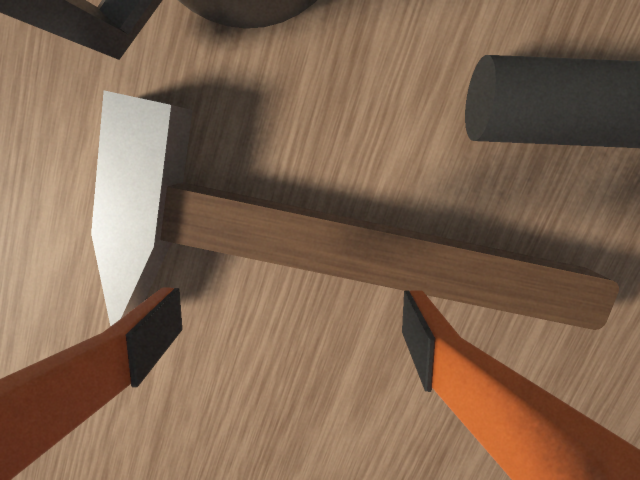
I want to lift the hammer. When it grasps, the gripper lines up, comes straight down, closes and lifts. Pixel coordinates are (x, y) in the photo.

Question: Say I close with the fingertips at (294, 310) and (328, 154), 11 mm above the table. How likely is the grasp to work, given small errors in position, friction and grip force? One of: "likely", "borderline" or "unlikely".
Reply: likely
